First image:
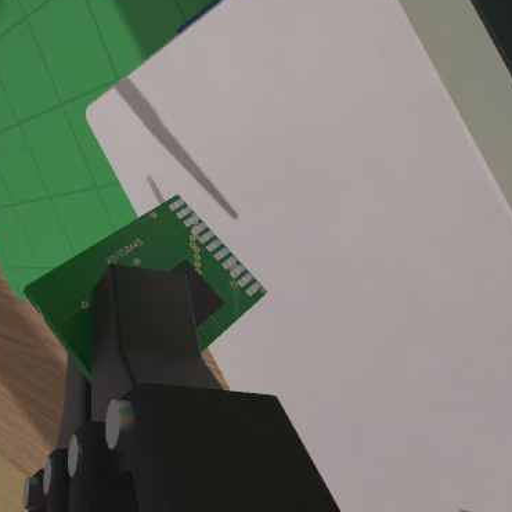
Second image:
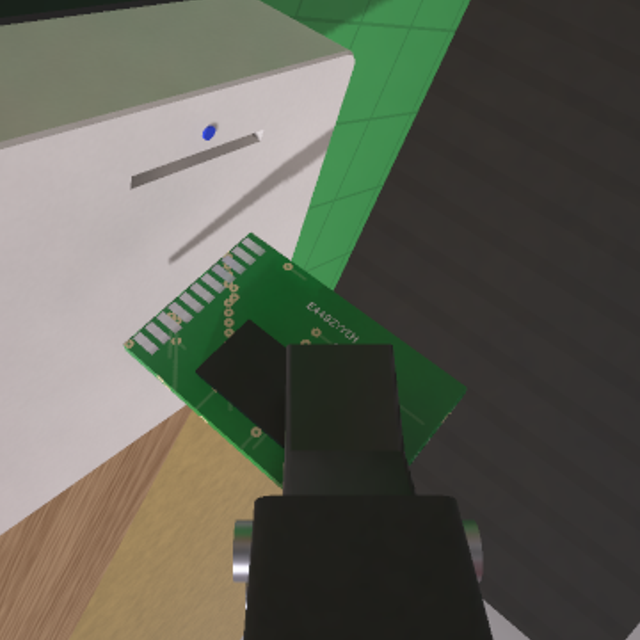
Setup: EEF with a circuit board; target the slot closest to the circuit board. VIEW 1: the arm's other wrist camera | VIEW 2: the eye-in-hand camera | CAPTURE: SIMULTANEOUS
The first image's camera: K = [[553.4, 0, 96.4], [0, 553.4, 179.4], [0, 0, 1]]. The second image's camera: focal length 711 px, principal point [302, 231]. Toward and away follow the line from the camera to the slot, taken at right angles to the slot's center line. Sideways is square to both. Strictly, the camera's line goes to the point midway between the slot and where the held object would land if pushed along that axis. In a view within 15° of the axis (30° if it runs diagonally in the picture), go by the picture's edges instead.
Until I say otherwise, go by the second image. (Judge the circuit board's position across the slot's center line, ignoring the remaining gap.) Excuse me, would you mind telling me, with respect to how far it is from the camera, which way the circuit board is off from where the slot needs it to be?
Too far from the camera
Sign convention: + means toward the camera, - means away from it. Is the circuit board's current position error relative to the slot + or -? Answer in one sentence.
The error is -.
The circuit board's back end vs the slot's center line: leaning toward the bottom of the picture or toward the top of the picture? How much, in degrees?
0 deg
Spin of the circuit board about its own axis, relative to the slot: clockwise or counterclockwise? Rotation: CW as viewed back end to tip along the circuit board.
counterclockwise
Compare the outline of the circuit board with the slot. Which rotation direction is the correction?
Clockwise
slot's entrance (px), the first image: [174, 225]
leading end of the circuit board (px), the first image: [219, 243]
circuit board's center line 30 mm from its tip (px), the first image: [102, 329]
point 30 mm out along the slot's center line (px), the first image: [69, 296]
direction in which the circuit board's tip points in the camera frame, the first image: [0.72, -0.37, 0.59]
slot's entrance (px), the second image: [202, 157]
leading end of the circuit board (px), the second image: [190, 287]
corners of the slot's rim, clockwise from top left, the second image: [131, 176], [263, 129], [260, 141], [130, 189]
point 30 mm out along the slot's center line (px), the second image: [387, 285]
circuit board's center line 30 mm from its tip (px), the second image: [366, 427]
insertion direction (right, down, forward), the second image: [-0.75, -0.53, 0.39]
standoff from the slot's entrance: 6 mm
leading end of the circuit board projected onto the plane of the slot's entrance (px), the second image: [159, 262]
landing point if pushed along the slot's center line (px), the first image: [238, 228]
